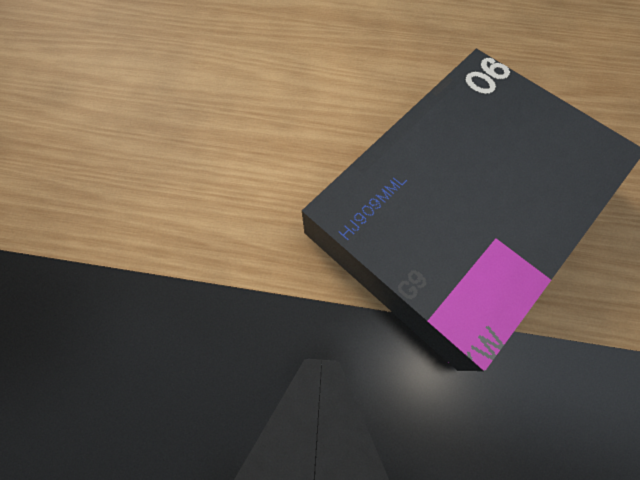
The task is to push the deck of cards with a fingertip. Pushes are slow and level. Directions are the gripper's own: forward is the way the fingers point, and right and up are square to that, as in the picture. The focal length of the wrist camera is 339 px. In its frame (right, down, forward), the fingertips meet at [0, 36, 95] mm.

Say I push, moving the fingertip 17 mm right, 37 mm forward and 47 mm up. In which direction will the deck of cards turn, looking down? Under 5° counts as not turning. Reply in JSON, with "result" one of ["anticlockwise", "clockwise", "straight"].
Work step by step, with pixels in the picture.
The push goes from [321, 366] to [384, 183].
In the picture, it goes mostly up.
The center of mass is at [467, 193]. Projected to the push's height, it's at [473, 186].
The push's line passes left of the center of mass.
Pushing up, left of the center of mass, turns it clockwise.
Answer: {"result": "clockwise"}

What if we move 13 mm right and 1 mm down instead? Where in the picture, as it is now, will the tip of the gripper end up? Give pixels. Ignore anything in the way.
[368, 373]

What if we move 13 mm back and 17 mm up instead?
[323, 340]
